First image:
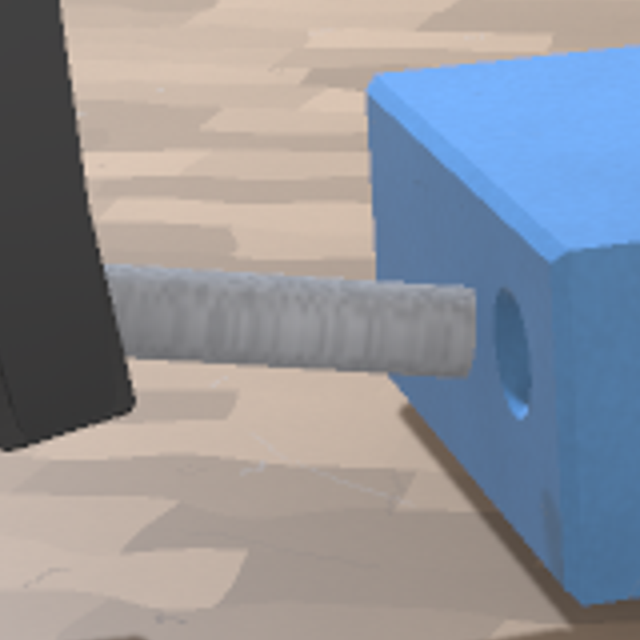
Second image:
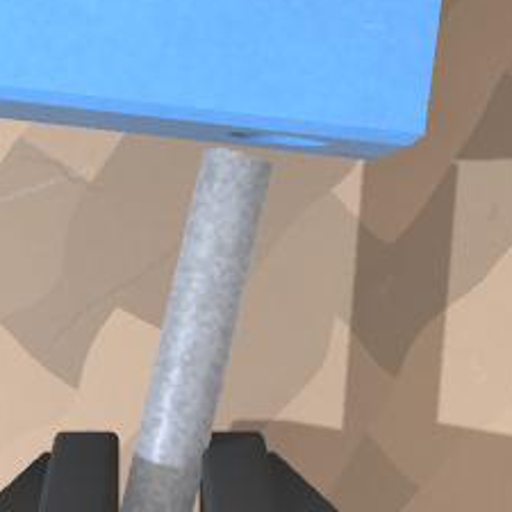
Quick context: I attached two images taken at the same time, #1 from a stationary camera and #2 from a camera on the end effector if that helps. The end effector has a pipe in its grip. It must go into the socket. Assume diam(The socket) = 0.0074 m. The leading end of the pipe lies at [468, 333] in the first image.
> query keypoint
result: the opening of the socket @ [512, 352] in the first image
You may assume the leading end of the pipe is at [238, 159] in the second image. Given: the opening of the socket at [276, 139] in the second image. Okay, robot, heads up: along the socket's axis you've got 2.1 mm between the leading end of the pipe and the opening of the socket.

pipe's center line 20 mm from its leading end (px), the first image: [166, 313]
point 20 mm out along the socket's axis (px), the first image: [213, 392]
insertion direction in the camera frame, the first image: [0.94, -0.12, 0.31]
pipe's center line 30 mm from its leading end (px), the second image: [158, 501]
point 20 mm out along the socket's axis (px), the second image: [248, 371]
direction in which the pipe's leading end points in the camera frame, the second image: [0.23, -0.97, 0.03]
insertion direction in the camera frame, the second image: [0.11, -0.98, -0.14]
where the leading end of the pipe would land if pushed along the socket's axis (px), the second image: [241, 134]
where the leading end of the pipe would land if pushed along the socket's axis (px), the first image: [499, 328]
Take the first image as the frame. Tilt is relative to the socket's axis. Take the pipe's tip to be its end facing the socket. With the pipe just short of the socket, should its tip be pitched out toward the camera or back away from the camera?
Back away from the camera
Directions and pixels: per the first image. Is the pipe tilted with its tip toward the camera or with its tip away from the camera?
It's tilted 4° with its tip toward the camera.
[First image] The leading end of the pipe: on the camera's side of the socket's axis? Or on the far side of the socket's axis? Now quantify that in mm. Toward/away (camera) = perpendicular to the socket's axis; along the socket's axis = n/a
far side, 2.7 mm
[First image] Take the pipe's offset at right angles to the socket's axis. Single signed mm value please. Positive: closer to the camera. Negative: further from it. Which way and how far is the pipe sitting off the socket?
-2.7
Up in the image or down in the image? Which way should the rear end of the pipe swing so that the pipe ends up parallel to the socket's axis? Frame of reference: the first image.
down
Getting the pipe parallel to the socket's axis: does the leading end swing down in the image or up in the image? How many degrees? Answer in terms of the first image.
up, 11 degrees
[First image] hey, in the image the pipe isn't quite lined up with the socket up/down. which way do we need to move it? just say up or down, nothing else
down
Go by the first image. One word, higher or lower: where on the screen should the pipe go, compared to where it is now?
lower
